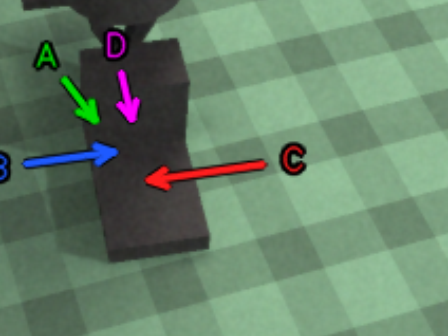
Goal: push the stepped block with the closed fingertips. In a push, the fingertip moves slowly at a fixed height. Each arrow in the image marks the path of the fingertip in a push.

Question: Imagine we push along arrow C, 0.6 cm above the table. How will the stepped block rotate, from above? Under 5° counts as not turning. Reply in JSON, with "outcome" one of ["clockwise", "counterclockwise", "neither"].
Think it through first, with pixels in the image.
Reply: The push goes from (262, 164) to (149, 180).
In the image, it goes mostly left.
The center of mass is at (137, 131). Projected to the push's height, it's at (137, 151).
The push's line passes below the center of mass.
Pushing left, below the center of mass, turns it clockwise.
Answer: {"outcome": "clockwise"}
